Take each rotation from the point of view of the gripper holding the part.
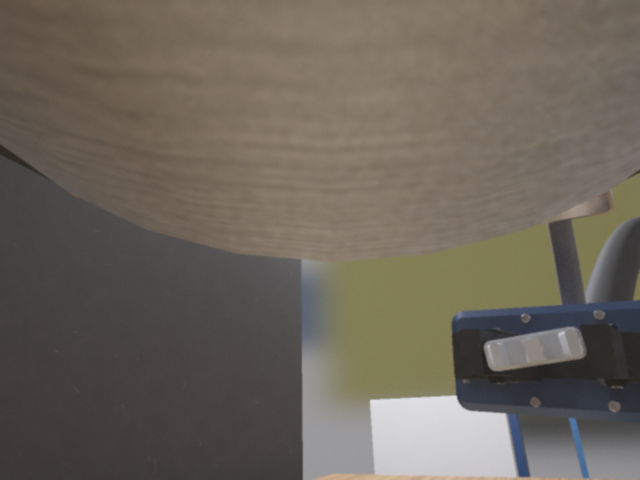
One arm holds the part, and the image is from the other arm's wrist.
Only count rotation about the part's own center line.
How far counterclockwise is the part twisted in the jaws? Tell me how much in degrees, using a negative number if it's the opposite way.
-9
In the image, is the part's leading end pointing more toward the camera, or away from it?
Toward
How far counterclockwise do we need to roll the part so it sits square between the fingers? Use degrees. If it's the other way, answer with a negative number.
9
